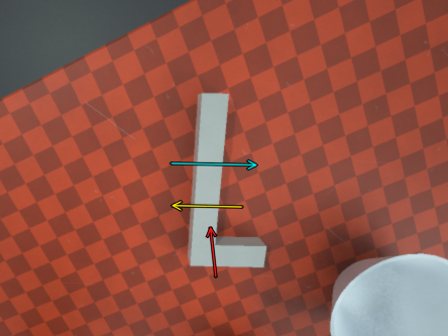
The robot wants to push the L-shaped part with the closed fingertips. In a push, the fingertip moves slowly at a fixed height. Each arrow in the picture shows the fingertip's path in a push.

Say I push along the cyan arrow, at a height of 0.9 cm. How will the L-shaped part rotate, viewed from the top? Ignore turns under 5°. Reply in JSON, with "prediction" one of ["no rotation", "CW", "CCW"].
{"prediction": "CW"}
